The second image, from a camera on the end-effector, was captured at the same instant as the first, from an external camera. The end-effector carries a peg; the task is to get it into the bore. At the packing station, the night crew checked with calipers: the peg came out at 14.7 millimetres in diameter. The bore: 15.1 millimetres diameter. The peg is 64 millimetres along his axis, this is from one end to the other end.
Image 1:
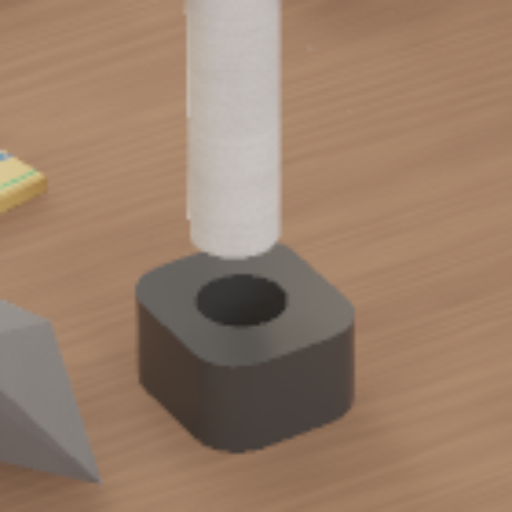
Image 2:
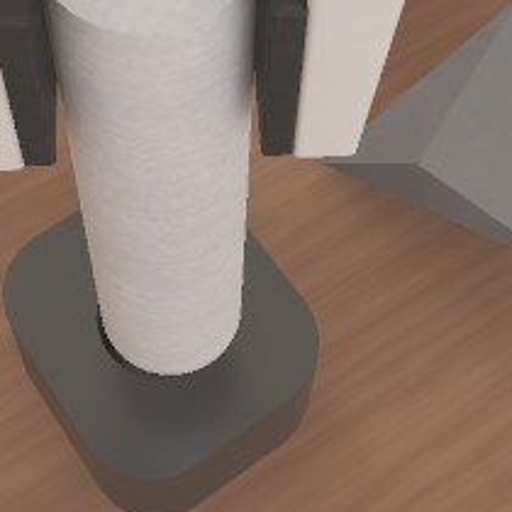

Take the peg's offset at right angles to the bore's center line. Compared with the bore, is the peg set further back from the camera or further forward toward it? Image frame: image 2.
Further forward

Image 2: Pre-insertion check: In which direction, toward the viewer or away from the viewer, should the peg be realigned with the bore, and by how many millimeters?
Away from the viewer, 3.4 mm
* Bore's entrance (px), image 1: (241, 300)
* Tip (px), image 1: (234, 232)
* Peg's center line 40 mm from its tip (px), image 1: (232, 16)
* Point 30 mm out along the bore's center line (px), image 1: (240, 143)
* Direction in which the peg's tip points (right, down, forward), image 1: [0.03, 0.79, 0.62]
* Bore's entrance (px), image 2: (162, 314)
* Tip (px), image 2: (171, 306)
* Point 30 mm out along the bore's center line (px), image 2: (153, 196)
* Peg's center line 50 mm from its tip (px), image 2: (154, 54)
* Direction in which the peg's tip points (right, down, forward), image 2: [0.02, 0.56, 0.83]
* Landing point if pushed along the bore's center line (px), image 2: (173, 342)
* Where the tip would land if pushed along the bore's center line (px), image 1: (235, 288)

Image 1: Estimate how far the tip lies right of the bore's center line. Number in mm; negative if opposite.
-1.0

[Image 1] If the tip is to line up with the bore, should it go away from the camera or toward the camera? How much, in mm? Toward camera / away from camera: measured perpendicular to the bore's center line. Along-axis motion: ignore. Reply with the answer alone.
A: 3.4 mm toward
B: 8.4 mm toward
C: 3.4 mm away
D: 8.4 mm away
A

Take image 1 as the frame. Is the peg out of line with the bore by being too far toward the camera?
No

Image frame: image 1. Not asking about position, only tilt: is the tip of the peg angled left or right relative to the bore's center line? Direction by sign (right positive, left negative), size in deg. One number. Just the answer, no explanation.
0

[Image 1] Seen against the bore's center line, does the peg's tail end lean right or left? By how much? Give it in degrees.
0 deg
